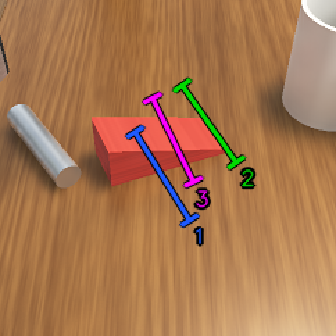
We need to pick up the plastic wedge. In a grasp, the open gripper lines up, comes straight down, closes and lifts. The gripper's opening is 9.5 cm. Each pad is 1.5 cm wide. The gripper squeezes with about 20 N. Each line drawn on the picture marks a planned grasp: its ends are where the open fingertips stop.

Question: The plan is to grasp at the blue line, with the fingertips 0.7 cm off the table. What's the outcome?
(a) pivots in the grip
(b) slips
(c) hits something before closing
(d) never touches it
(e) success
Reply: e
